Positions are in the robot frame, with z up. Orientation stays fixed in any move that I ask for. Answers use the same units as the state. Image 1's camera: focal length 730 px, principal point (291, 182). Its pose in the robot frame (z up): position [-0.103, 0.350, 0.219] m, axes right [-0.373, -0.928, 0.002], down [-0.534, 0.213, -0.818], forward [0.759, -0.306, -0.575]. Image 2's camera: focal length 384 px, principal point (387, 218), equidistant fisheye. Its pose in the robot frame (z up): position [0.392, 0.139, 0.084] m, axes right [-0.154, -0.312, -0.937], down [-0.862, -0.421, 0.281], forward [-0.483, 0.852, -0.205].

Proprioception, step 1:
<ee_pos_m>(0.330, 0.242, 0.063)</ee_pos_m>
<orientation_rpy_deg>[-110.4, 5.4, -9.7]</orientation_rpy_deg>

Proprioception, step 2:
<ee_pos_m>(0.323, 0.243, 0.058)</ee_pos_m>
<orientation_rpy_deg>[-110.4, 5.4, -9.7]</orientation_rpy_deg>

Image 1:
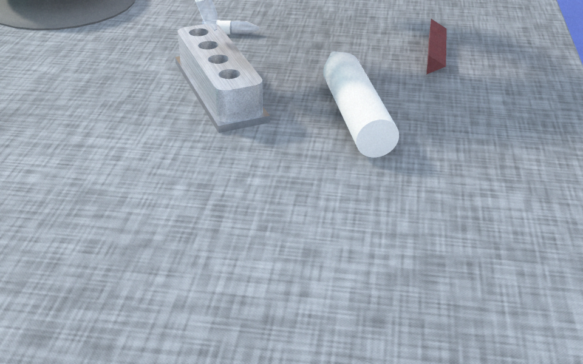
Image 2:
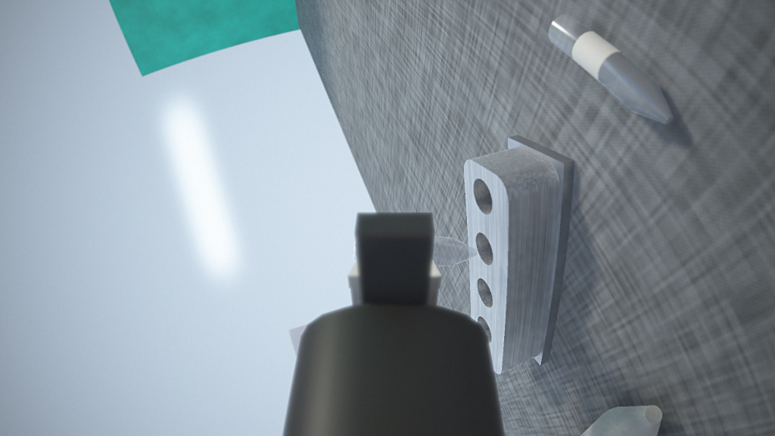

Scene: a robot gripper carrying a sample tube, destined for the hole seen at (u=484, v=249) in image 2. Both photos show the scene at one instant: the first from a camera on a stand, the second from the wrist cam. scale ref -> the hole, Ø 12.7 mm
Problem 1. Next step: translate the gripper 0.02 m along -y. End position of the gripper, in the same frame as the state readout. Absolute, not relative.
(0.323, 0.223, 0.058)
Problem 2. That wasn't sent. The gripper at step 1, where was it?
(0.330, 0.242, 0.063)
